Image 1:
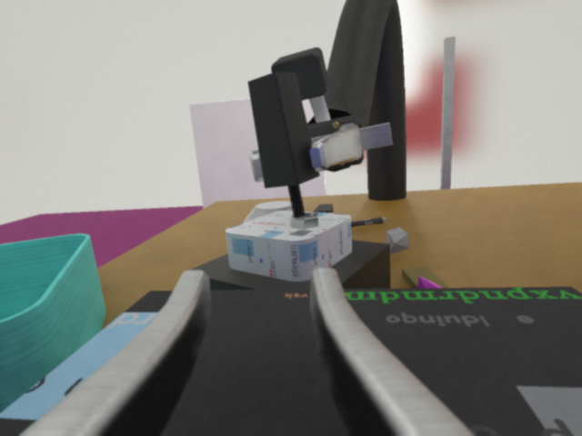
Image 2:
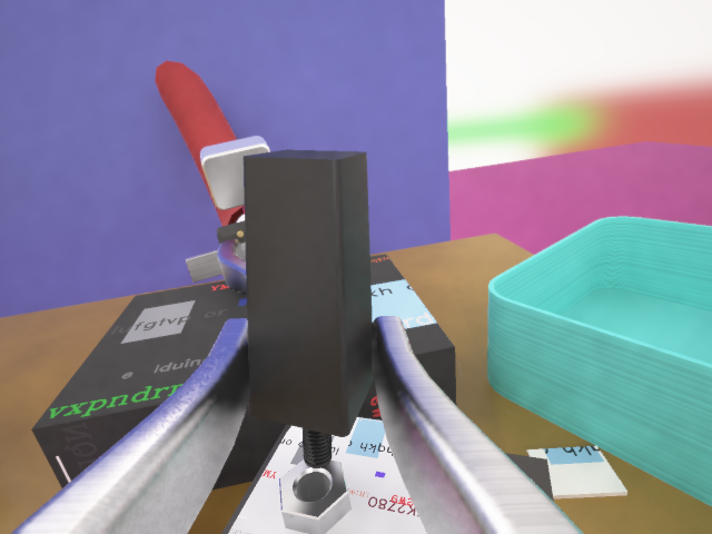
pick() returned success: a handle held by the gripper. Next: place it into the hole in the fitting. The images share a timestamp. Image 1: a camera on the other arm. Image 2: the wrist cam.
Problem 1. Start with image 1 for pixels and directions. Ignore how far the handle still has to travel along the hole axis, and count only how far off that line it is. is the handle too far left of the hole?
yes
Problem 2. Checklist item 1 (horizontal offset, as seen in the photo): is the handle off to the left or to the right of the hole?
Left
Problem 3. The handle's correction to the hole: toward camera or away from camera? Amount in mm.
Away from camera, 7 mm.
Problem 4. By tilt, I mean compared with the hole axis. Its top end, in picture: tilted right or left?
left
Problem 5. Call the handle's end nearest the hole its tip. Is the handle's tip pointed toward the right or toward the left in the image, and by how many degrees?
Toward the right, 7°
